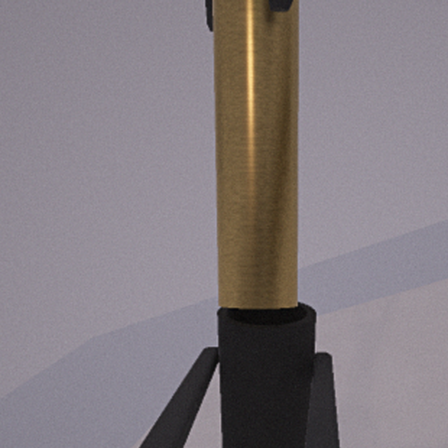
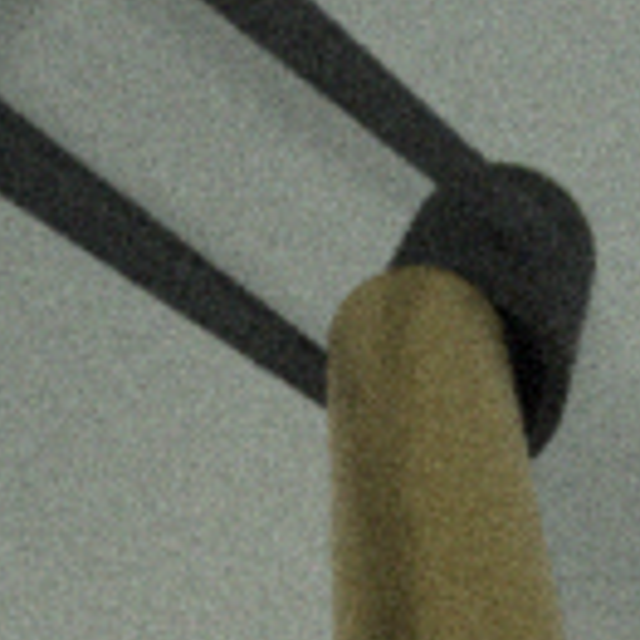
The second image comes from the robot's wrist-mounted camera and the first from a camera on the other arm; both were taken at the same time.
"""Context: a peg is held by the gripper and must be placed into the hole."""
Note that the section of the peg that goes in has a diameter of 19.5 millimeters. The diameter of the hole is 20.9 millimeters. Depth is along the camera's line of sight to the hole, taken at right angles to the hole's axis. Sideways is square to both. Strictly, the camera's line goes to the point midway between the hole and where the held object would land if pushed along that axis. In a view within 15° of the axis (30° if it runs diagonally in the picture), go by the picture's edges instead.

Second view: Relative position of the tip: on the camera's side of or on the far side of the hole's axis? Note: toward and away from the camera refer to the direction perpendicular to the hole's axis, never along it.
camera's side
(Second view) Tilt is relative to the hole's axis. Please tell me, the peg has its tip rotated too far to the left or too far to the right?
Too far to the left.
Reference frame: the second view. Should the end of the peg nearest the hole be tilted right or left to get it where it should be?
right
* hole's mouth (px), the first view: (267, 312)
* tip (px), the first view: (258, 305)
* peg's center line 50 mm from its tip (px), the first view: (256, 89)
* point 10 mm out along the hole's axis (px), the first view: (267, 274)
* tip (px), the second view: (416, 351)
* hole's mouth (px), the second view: (455, 379)
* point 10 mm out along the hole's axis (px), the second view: (442, 412)
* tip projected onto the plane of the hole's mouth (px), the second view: (420, 340)
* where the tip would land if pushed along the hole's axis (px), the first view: (258, 318)
